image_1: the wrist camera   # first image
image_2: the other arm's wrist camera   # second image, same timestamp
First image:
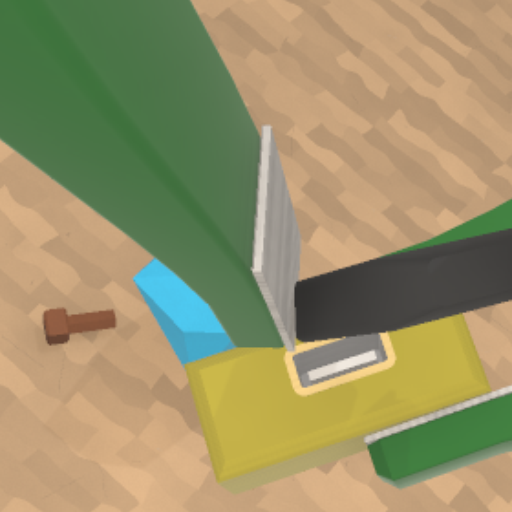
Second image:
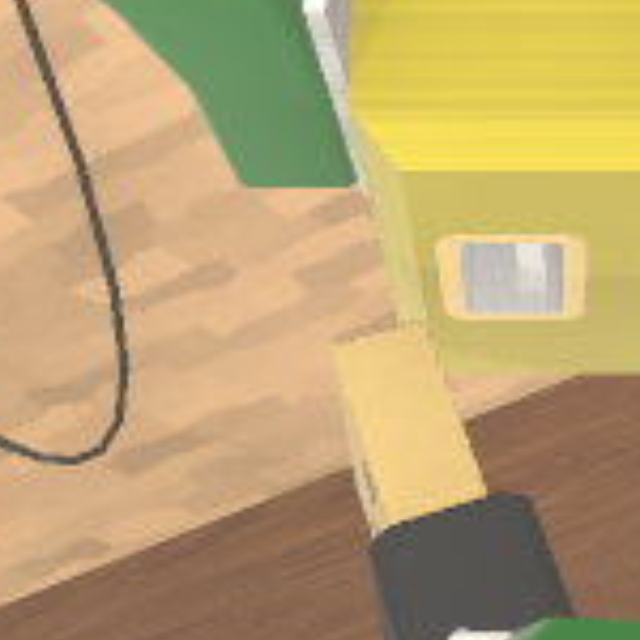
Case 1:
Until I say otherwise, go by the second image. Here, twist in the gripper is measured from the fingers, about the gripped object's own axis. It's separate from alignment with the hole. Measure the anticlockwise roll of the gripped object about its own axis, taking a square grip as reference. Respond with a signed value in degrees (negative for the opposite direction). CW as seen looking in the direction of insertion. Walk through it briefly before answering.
Across its tip, its midline runs from (343, 416) to (433, 389)
Square in the fingers, that would run from (343, 408) to (432, 397)
So it's rolled about 16° anticlockwise
Final answer: 16

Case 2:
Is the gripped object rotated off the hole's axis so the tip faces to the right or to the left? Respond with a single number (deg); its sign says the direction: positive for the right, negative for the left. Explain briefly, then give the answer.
Tip at (388, 403)
10 mm back along its center line: (447, 576)
If it were straight, that would be at (382, 615)
The difference has a component of 65.2 px to the right
At about 21.86 px/mm, that's 65.2 / 21.86 = 3.0 mm
Its tail end leans asin(3.0 / 10) = 17° that way, so its tip points to the left
Final answer: -17

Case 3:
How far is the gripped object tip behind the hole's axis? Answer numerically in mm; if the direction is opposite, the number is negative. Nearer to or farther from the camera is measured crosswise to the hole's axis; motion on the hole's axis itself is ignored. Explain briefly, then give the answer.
The second image: tip at (388, 403), hole at (512, 279)
The first image: tip at (323, 305), hole at (340, 357)
Let g be the gap along the axis, d the offset away from the second image's camera, and s the offset to the right in the second image
s ≈ -5.9 mm
In the second image it looks 5.9 mm out along the axis: 0.96 g + 0.28 d + 0.01 s = 5.9
In the first image it looks -0.5 mm across the axis (right is positive): -1.0 d + 0.03 s = -0.5
Solving: g = 6.1 mm, d = 0.3 mm
Final answer: 0.3

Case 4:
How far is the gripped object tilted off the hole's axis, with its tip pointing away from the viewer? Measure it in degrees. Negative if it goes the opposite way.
23
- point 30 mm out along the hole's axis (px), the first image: (323, 291)
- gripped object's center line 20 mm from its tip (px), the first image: (386, 292)
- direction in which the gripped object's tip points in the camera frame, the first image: [-0.44, 0.09, 0.90]
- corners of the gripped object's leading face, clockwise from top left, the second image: (329, 342), (423, 315), (442, 458), (355, 484)
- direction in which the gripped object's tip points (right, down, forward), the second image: [-0.31, -0.68, 0.66]
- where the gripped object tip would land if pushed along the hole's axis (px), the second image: (392, 279)
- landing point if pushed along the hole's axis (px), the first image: (326, 318)

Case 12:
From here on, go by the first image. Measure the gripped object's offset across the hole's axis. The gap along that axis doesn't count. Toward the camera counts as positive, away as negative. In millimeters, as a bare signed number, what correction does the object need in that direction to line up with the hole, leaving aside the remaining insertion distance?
5.9

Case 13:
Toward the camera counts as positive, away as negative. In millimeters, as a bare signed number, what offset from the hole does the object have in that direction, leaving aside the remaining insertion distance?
-5.9
